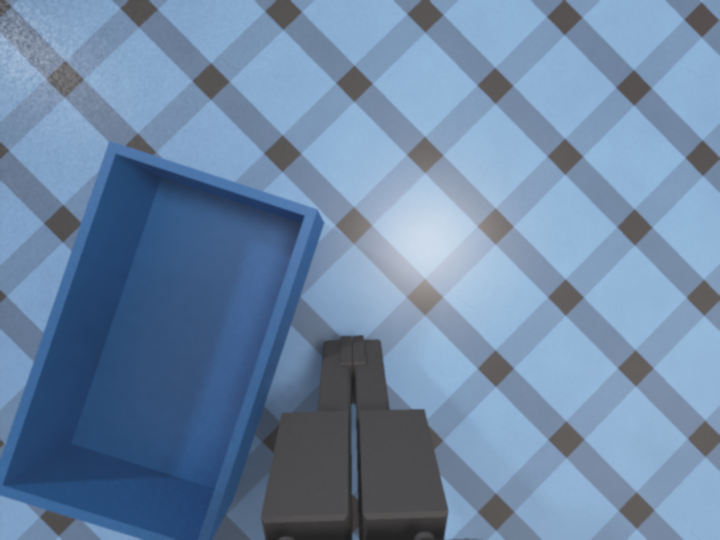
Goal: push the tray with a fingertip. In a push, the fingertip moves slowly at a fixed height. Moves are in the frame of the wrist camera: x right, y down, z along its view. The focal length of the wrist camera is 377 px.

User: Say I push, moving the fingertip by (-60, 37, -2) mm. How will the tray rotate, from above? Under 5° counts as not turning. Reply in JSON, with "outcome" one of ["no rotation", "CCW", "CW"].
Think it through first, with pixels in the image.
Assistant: The push goes from (352, 355) to (226, 434).
In the image, it goes mostly left.
The center of mass is at (184, 337). Projected to the push's height, it's at (189, 336).
The push's line passes below the center of mass.
Pushing left, below the center of mass, turns it clockwise.
Answer: {"outcome": "CW"}
